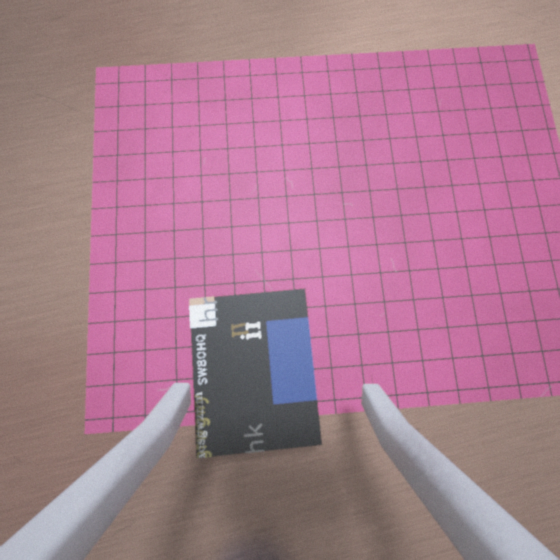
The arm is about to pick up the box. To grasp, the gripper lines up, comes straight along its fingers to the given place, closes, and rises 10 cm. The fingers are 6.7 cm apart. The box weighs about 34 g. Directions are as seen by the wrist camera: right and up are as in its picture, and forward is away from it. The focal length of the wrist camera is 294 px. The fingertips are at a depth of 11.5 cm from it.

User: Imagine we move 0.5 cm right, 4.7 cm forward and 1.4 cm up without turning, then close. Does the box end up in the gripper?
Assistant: No

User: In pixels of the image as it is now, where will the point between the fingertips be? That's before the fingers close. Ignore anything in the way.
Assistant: (286, 337)

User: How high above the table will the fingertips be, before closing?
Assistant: 1.3 cm

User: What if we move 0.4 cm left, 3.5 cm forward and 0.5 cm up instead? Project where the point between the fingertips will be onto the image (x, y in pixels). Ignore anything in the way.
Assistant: (270, 359)
